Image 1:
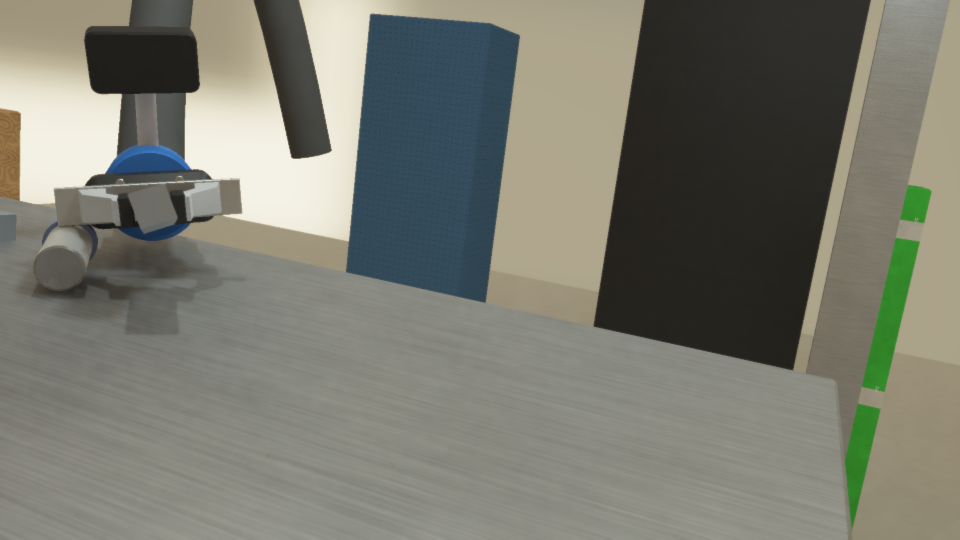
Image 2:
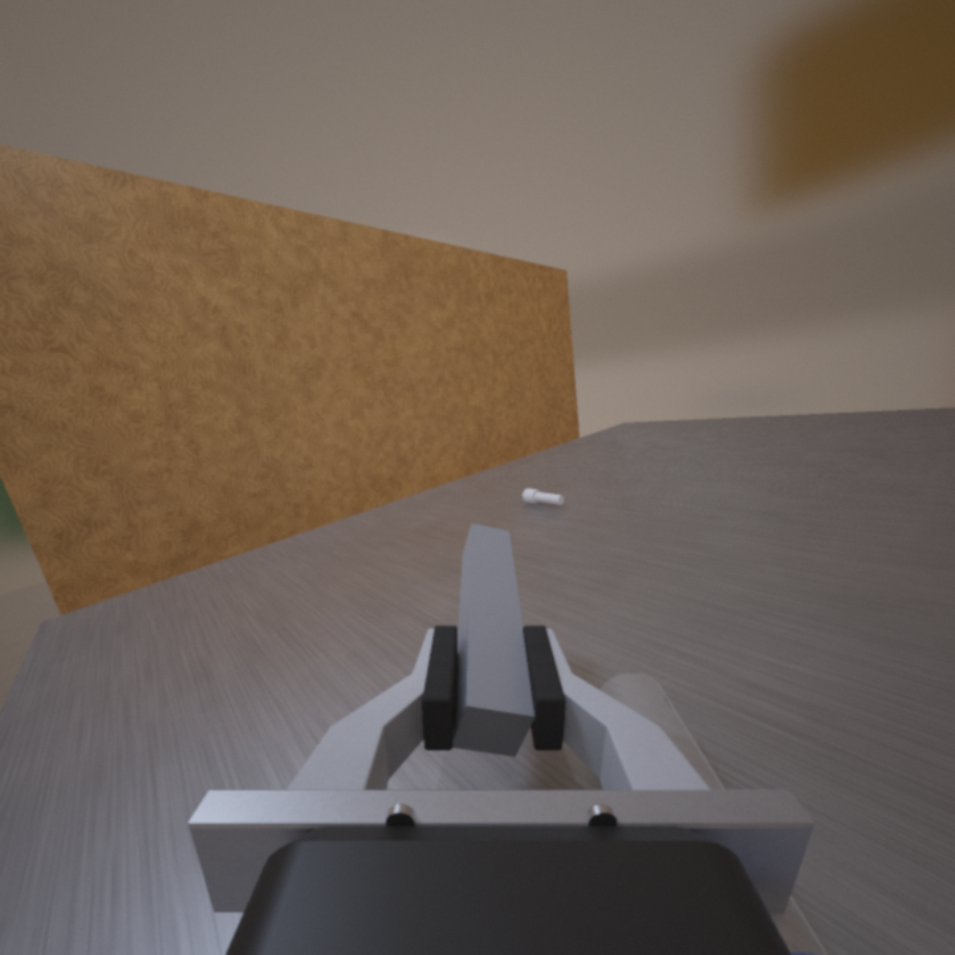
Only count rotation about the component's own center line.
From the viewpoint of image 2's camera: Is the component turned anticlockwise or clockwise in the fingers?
Clockwise
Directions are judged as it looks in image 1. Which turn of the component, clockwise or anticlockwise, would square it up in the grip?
Clockwise
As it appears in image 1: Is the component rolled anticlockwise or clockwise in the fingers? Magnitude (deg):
Anticlockwise, 13.9 deg
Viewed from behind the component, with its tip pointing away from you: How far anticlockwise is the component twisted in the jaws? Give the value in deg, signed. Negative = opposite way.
-13.9
